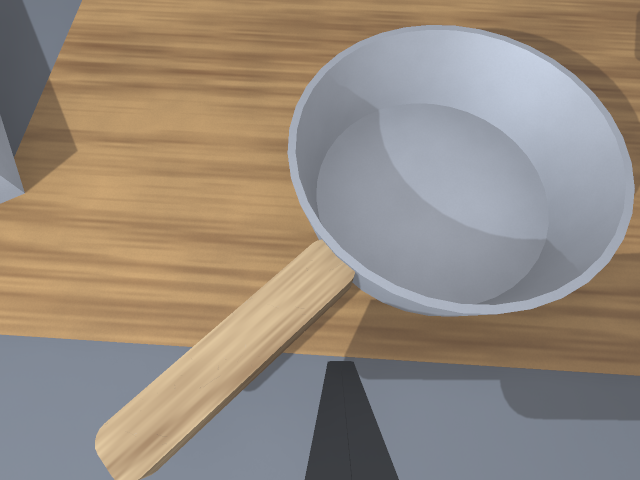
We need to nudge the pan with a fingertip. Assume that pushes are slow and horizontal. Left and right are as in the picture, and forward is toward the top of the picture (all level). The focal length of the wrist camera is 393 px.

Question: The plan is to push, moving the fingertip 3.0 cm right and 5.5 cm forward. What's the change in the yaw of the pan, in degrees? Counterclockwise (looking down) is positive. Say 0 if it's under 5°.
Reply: 0
